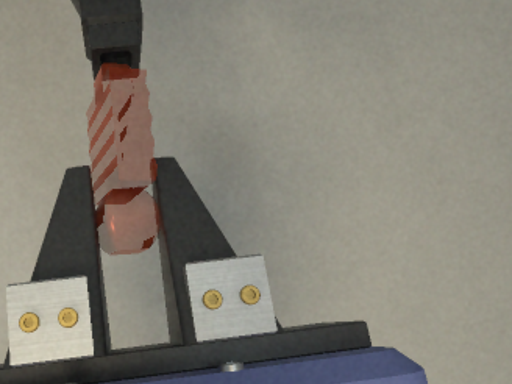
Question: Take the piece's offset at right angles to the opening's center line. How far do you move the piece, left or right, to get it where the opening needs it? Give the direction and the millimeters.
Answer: 1.5 mm right
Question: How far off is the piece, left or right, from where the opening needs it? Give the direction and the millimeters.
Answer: 1.5 mm left
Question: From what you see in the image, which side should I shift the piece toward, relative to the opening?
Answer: The right
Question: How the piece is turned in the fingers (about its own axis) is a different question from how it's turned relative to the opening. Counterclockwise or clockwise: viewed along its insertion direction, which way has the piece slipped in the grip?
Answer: It has slipped clockwise in the grip.
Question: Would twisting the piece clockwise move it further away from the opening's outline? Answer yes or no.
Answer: Yes
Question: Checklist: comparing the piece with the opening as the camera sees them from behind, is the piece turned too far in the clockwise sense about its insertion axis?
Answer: Yes
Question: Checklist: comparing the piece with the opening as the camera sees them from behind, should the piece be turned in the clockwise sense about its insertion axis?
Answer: No
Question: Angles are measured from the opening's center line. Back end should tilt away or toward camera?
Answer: toward
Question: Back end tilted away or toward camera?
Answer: away
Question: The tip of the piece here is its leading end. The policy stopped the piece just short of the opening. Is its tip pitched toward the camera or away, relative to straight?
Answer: Its tip is pitched toward the camera.
